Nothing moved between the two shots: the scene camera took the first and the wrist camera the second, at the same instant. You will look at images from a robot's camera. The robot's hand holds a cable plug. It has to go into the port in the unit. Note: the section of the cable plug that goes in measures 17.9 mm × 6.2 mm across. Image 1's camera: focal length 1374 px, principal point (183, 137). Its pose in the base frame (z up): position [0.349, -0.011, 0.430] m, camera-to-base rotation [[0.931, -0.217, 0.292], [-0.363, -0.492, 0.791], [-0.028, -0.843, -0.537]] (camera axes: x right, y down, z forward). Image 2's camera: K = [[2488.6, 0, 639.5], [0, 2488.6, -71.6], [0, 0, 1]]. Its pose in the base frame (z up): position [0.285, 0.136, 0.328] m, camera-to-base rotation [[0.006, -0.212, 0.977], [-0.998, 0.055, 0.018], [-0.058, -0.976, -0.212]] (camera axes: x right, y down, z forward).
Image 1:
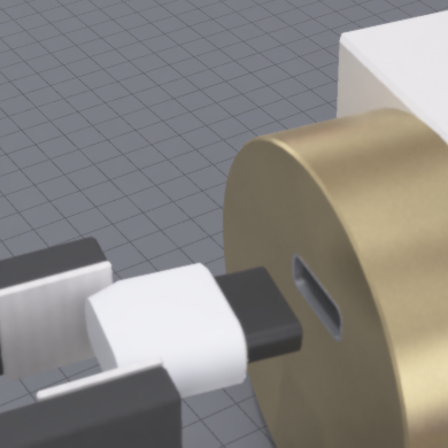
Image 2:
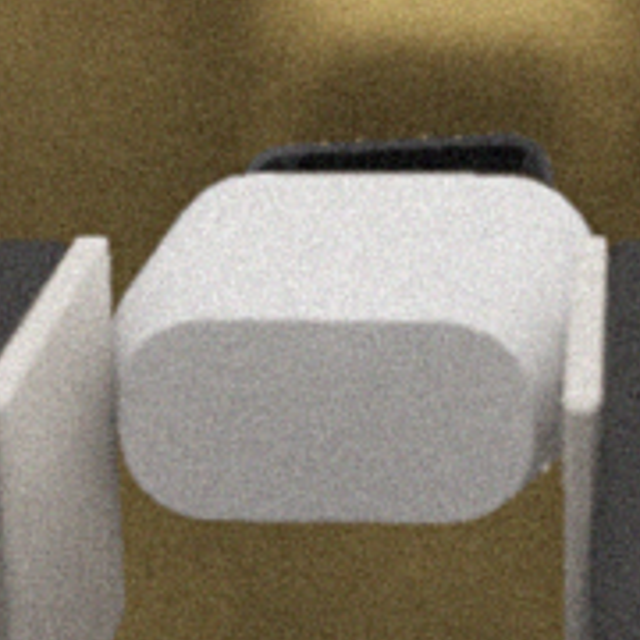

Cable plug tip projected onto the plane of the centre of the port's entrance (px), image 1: (320, 296)
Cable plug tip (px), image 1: (281, 307)
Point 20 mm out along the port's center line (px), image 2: (362, 314)
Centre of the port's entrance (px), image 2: (399, 198)
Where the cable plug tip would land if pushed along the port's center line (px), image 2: (419, 181)

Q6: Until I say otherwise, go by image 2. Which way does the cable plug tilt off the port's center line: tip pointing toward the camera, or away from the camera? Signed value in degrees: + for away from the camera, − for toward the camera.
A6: 1

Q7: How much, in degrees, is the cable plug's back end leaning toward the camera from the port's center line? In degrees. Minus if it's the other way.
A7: 1
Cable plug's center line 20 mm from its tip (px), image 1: (170, 333)
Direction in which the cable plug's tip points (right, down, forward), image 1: [0.94, -0.18, 0.29]

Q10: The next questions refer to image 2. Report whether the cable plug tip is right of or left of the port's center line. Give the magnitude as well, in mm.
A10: 1 mm right

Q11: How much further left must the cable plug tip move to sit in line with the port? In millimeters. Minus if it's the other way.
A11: 1
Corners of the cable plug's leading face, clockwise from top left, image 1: (261, 260), (304, 328), (301, 355), (260, 287)
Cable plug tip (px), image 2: (408, 220)
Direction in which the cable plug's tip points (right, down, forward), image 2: [0.03, -0.18, 0.98]

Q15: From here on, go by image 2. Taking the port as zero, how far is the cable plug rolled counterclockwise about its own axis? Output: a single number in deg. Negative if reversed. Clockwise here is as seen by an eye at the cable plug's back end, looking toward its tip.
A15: -3

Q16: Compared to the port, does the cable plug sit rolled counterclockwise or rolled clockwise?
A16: Clockwise

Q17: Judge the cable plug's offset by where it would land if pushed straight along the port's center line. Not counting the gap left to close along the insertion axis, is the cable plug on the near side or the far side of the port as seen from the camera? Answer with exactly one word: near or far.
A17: near
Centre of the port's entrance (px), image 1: (316, 296)
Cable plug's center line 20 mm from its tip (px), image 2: (361, 335)
